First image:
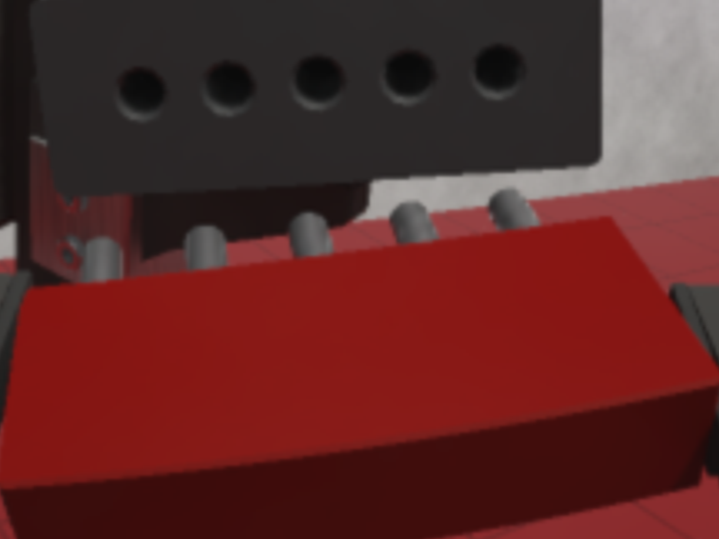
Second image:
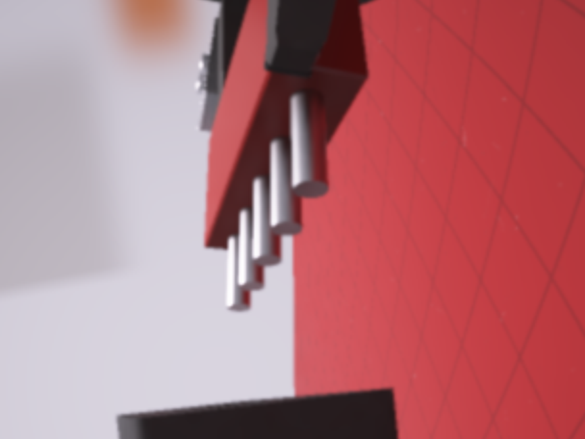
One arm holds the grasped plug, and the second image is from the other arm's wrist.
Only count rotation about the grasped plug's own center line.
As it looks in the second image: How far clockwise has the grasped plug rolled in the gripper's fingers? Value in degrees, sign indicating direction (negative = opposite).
3
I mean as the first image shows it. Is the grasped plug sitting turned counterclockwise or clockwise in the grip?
counterclockwise
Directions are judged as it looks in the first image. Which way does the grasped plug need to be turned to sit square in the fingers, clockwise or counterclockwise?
clockwise
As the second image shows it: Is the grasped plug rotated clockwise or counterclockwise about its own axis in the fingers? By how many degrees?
clockwise, 3°
